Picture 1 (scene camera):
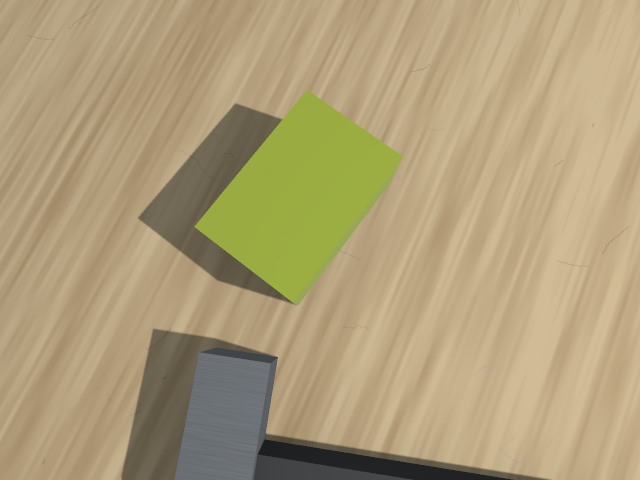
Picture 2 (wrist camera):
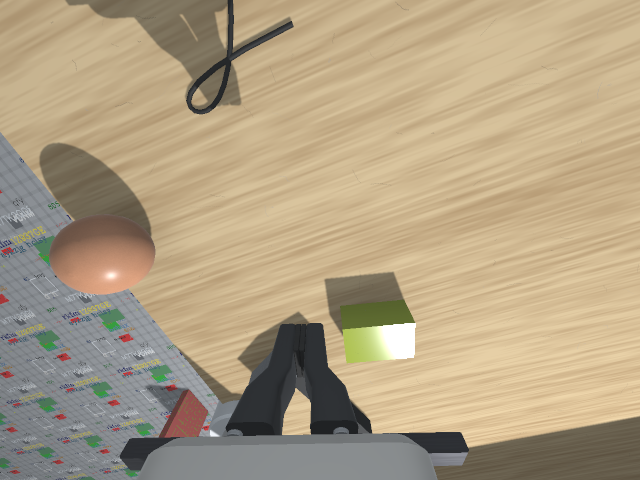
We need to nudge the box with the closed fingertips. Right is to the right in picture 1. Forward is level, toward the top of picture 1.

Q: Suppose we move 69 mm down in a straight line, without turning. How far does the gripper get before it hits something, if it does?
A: All the way
